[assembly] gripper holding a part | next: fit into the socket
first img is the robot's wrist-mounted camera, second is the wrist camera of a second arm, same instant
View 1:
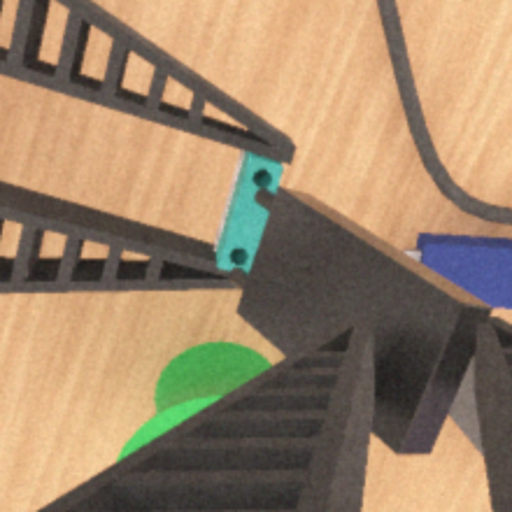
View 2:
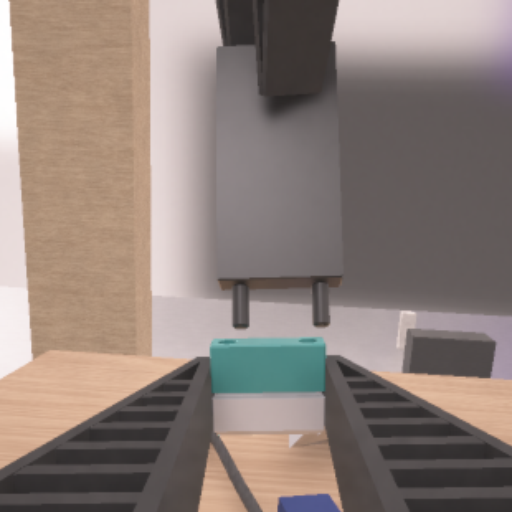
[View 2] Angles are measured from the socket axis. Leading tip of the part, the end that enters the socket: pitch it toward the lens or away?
Away

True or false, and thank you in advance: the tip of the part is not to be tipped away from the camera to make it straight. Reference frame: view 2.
False

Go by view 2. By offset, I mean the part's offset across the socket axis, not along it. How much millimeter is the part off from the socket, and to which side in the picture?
3 mm to the right
